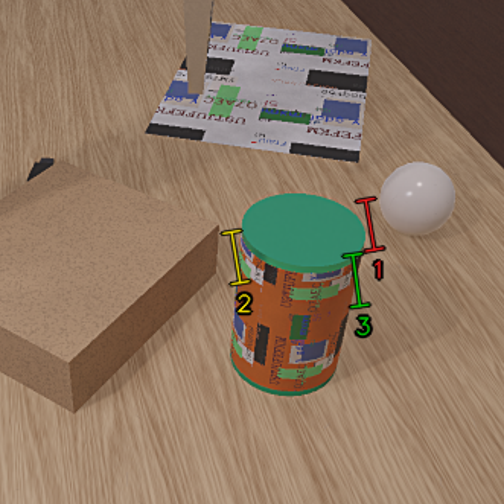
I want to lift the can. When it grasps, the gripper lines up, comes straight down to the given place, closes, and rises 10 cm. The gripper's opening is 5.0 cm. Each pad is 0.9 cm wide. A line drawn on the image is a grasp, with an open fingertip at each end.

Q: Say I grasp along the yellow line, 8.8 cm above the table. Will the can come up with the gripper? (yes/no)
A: no
